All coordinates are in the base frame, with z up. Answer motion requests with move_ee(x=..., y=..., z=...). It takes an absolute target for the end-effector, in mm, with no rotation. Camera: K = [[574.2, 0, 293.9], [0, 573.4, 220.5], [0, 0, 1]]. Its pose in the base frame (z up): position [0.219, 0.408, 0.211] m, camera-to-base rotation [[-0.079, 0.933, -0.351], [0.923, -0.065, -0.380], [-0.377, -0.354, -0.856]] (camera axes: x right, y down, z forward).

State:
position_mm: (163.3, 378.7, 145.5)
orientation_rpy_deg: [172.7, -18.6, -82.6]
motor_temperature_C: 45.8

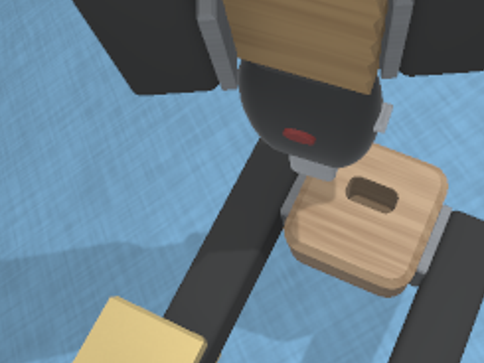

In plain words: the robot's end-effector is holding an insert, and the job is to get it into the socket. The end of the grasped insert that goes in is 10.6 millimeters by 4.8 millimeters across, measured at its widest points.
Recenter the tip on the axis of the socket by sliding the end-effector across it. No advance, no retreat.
move_ee(x=168.0, y=391.2, z=141.1)
